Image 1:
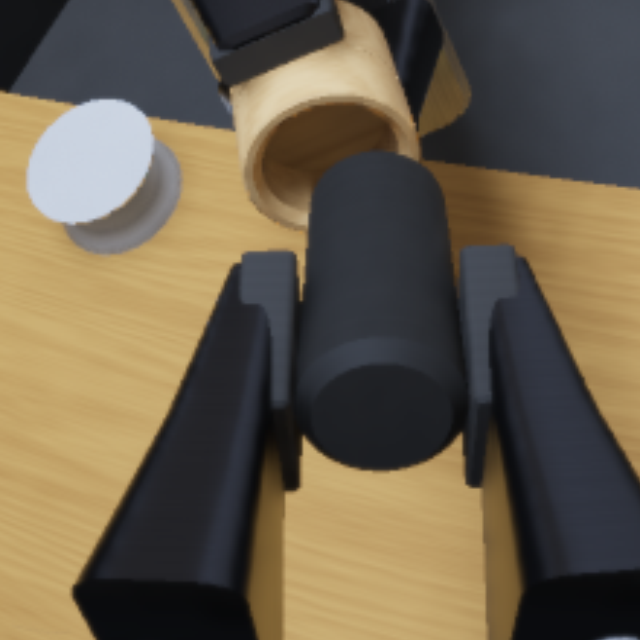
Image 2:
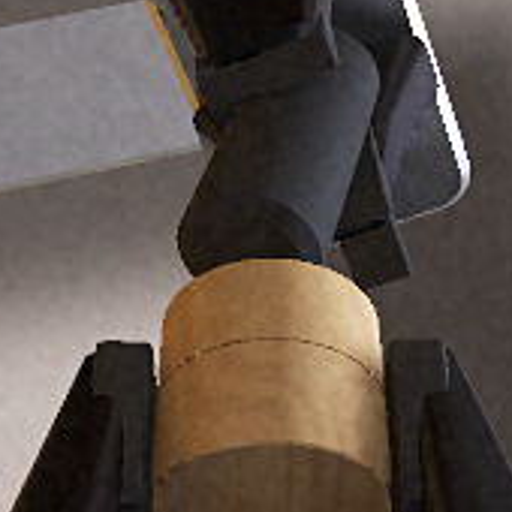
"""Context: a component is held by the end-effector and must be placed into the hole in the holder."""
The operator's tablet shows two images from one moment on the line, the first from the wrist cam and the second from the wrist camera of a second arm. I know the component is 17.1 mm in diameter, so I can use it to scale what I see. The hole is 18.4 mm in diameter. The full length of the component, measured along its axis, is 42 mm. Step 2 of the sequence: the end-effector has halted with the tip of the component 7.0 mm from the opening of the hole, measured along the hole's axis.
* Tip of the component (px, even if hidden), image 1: [377, 204]
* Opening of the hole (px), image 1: [332, 167]
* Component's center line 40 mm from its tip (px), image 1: [381, 404]
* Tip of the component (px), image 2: [244, 262]
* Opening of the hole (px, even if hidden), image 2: [270, 332]
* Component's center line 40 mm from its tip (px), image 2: [317, 79]
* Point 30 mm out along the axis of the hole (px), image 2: [268, 157]
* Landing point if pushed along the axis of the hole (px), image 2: [244, 308]
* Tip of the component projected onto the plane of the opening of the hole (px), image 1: [368, 170]
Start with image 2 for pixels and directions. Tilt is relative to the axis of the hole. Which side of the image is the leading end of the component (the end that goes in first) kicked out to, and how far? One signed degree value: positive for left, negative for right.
14°
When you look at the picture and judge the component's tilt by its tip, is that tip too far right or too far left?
The tip is too far left.
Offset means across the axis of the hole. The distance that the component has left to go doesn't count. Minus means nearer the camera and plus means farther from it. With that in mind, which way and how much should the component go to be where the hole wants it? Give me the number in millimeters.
+3.9 mm
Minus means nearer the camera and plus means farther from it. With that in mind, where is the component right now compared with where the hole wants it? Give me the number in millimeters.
-3.9 mm
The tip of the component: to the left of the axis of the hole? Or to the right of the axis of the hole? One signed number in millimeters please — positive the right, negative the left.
-2.8
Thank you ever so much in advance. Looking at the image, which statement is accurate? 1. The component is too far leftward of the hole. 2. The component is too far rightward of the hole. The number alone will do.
1
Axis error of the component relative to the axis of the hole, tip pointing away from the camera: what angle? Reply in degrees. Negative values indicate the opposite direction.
-5
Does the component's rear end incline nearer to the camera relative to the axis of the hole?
No
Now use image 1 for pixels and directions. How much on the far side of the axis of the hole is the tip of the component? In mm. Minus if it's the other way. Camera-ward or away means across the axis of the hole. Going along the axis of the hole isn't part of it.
2.0
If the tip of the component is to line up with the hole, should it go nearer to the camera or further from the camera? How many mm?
Nearer, 2.0 mm
